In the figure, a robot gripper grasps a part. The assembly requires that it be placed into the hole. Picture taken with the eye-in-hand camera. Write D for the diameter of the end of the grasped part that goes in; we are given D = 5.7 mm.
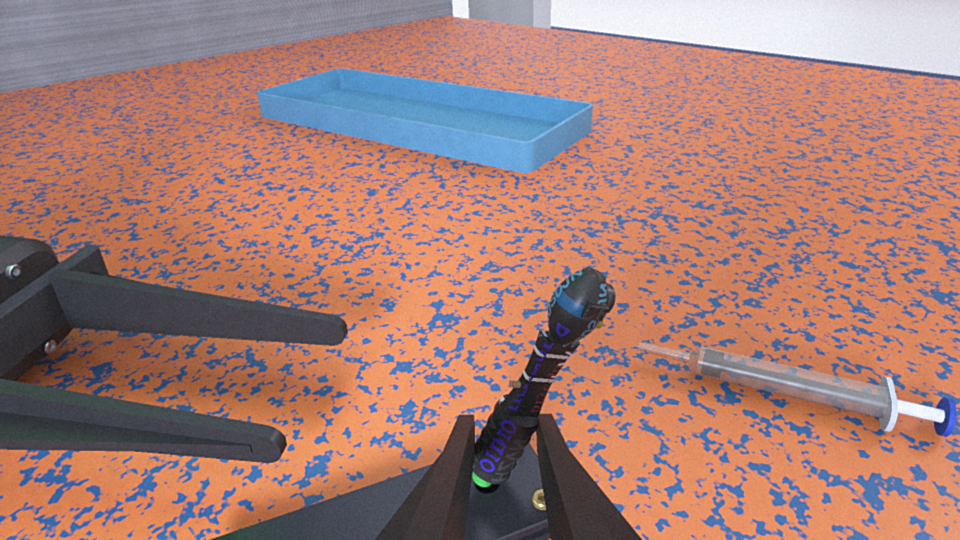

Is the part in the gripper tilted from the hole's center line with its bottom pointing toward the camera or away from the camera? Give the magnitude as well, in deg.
2° toward
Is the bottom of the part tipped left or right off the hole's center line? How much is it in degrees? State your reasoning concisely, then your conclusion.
Bottom at (481, 478)
50 mm back along its center line: (562, 333)
If it were straight, that would be at (474, 327)
The difference has a component of 88.5 px right
At about 4.45 px/mm, that's 88.5 / 4.45 = 19.9 mm
Its upper end leans asin(19.9 / 50) = 23° that way, so its bottom points left
Final answer: 23° left
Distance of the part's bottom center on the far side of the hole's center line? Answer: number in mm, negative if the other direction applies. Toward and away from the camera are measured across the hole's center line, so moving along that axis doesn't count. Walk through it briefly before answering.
Bottom at (481, 478), hole at (487, 482)
Gap along the axis ≈ 1.7 mm
Pushed straight in, it lands at (482, 482)
Its miss has a component of 0.5 px away from the camera
Scale that way ≈ 3.14 px/mm
Offset = 0.5 / 3.14 = 0.2 mm
Final answer: 0.2
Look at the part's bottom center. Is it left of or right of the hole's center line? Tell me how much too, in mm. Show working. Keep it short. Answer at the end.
Bottom at (481, 478), hole at (487, 482)
Gap along the axis ≈ 1.7 mm
Pushed straight in, it lands at (482, 482)
Its miss has a component of 5.3 px left
Scale that way ≈ 3.75 px/mm
Offset = 5.3 / 3.75 = 1.4 mm
Final answer: 1.4 mm left
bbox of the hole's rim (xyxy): [475, 473, 499, 492]
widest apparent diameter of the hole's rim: 23 px
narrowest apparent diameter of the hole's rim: 19 px
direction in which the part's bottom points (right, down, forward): [-0.37, 0.82, 0.43]
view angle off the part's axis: 46°
